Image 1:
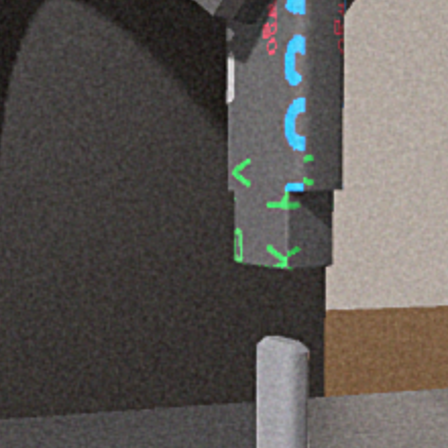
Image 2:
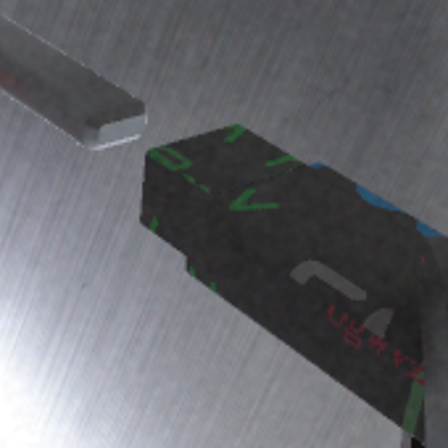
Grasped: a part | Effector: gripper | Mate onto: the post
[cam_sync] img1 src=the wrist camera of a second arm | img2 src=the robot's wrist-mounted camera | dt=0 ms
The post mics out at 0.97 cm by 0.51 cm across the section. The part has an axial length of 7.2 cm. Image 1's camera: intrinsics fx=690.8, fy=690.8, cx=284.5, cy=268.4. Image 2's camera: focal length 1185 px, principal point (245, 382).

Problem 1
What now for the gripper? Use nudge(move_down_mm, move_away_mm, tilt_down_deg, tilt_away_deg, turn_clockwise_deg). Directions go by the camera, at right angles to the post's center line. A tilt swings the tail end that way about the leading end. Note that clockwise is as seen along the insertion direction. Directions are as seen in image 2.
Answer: nudge(0.0, 0.0, 0, 0, 0)
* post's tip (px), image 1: (282, 339)
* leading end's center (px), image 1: (282, 264)
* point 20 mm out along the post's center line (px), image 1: (283, 214)
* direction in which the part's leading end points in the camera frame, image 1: [0.00, 0.99, 0.11]
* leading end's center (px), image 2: (189, 172)
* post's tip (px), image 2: (122, 129)
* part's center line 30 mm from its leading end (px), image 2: (382, 299)
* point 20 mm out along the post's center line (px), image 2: (235, 202)
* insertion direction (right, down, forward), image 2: [-0.67, -0.51, 0.54]
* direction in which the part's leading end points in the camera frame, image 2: [-0.67, -0.52, 0.53]
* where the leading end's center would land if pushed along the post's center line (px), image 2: (123, 130)
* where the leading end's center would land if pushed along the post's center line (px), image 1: (282, 339)
